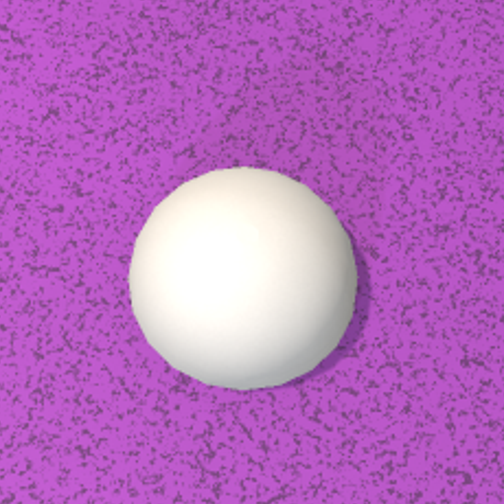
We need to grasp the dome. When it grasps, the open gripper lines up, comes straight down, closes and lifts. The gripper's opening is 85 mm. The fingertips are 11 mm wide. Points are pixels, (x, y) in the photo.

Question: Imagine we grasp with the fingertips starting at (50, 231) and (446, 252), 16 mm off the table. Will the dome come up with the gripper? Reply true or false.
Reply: false
